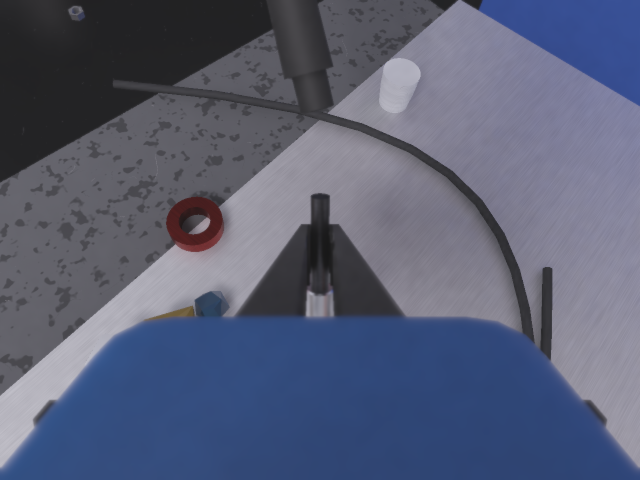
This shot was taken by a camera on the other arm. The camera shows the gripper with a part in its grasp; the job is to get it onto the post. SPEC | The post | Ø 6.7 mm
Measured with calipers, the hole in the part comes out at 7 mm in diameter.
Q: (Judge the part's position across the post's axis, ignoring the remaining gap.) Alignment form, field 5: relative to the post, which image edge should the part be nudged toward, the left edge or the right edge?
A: Right edge

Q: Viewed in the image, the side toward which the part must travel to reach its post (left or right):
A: Right

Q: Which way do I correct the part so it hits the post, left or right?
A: right

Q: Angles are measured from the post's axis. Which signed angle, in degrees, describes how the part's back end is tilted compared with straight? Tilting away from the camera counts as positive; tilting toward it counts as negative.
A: +5°

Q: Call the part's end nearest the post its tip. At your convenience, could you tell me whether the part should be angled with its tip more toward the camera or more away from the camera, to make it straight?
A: Away

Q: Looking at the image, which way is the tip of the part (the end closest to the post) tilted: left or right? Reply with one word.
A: right

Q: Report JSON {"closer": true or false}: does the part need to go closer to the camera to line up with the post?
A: {"closer": false}

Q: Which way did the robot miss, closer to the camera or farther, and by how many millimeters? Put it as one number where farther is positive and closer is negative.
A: -3.6 mm

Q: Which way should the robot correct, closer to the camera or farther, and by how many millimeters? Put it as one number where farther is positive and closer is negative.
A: +3.6 mm
